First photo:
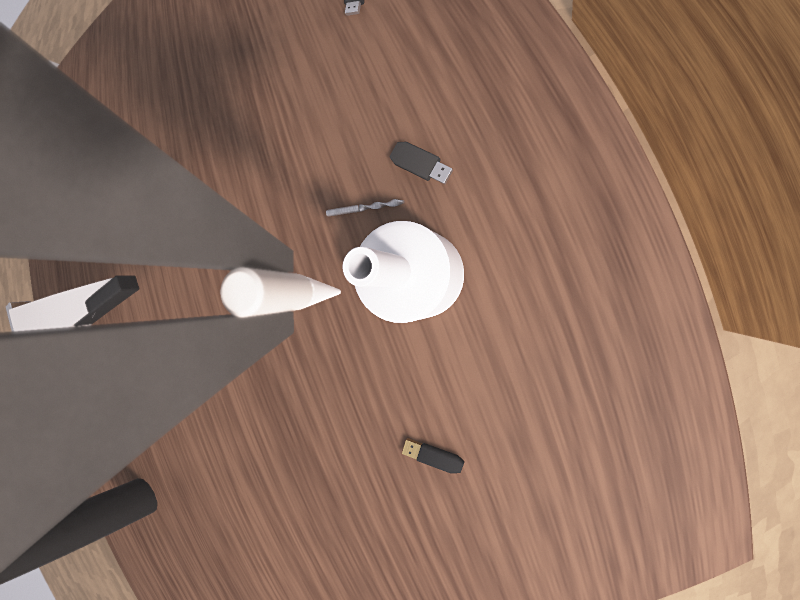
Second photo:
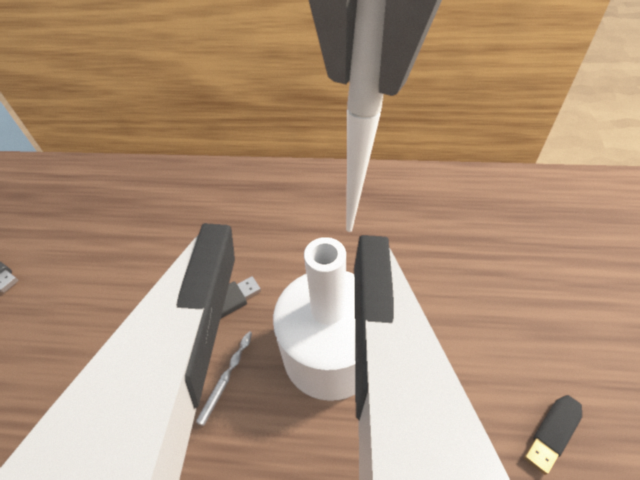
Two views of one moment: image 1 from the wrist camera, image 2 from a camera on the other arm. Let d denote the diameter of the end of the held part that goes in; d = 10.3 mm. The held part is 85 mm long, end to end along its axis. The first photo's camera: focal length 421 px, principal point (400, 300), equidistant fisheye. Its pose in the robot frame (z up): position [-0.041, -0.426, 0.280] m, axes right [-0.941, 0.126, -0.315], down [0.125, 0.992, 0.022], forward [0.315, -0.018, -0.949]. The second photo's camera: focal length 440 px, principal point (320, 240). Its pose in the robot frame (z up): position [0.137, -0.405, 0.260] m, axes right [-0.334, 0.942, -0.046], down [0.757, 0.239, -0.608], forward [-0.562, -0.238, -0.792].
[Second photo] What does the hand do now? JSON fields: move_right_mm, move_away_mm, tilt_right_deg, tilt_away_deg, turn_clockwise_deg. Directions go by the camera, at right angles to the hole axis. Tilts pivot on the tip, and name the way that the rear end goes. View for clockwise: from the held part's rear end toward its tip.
{"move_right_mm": -10.2, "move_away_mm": 5.1, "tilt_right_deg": -5, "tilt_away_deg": -11, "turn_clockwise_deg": 0}
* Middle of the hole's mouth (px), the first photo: (360, 266)
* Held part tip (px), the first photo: (338, 291)
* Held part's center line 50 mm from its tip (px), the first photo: (295, 291)
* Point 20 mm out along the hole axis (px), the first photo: (340, 263)
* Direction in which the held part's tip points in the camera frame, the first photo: [0.10, -0.02, 0.99]
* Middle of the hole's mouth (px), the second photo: (324, 253)
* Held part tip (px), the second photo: (349, 230)
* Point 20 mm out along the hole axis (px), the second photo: (322, 224)
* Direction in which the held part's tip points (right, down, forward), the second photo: [-0.05, 0.75, 0.66]
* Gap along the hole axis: 22.3 mm
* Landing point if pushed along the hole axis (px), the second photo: (348, 262)
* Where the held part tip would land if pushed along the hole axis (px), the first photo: (360, 291)
